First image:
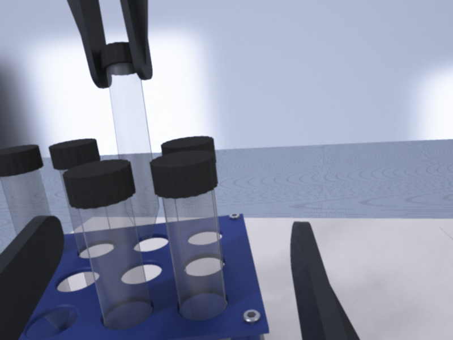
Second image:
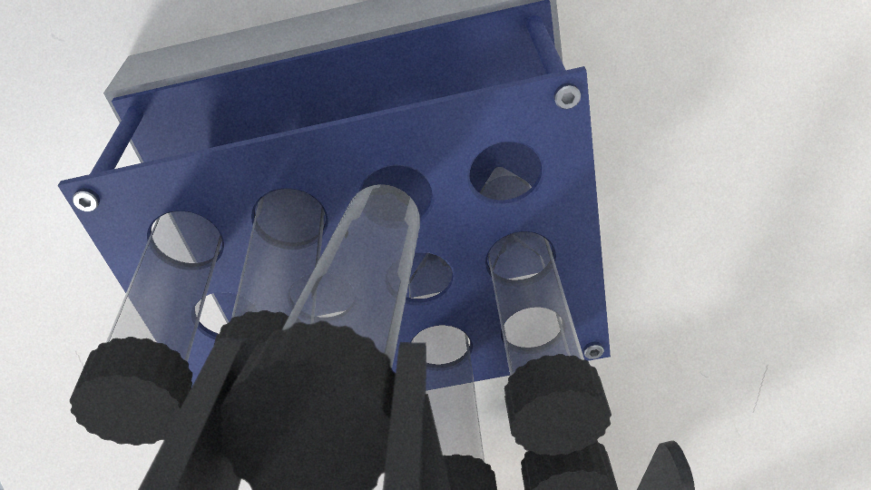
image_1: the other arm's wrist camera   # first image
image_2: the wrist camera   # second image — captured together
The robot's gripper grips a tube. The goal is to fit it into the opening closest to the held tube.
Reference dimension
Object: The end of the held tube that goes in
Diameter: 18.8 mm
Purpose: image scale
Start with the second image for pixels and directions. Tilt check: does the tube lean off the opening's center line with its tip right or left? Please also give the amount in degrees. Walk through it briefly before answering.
Tip at [389, 201]
50 mm back along its center line: [365, 270]
If it were straight, that would be at [392, 330]
The difference has a component of 24.4 px left
At about 4.7 px/mm, that's 24.4 / 4.7 = 5.2 mm
Its tail end leans asin(5.2 / 50) = 6° that way, so its tip points right
Answer: Right, 6 degrees
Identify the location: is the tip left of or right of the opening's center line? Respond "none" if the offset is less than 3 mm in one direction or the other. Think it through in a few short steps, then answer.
Tip at [389, 201], opening at [396, 197]
Gap along the axis ≈ 1.9 mm
Pushed straight in, it lands at [389, 197]
Its miss has a component of 7.0 px left
Scale that way ≈ 3.64 px/mm
Offset = 7.0 / 3.64 = 1.9 mm
Answer: none
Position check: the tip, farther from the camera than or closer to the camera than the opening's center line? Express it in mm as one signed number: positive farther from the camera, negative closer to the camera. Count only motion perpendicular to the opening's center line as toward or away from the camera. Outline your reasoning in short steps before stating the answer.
The second image: tip at [389, 201], opening at [396, 197]
The first image: tip at [147, 239], opening at [150, 242]
Let g be the gap along the axis, d the offset away from the second image's camera, and s the offset to the right in the second image
s ≈ -1.9 mm
In the second image it looks 1.0 mm out along the axis: 0.56 g + 0.83 d + 0.01 s = 1.0
In the first image it looks 2.1 mm out along the axis: 0.91 g - 0.38 d - 0.18 s = 2.1
Solving: g = 1.9 mm, d = -0.1 mm
Answer: -0.1
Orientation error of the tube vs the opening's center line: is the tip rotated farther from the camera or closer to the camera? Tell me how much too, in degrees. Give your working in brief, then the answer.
Tip at [389, 201]
50 mm back along its center line: [365, 270]
If it were straight, that would be at [392, 330]
The difference has a component of 53.1 px closer to the camera
At about 3.49 px/mm, that's 53.1 / 3.49 = 15.2 mm
Its tail end leans asin(15.2 / 50) = 18° that way, so its tip points farther from the camera
Answer: Farther, 18 degrees
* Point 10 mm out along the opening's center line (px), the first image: [147, 225]
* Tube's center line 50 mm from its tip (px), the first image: [134, 151]
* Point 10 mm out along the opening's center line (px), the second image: [397, 218]
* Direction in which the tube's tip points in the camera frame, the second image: [0.05, -0.34, 0.94]
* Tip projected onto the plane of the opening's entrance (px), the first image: [147, 242]
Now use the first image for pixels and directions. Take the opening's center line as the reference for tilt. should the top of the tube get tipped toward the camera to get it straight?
yes
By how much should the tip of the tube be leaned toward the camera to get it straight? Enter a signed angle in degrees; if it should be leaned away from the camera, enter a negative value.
-19°
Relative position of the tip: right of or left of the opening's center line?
Left
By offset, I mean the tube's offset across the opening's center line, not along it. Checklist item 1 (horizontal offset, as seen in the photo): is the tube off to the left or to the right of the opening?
Left
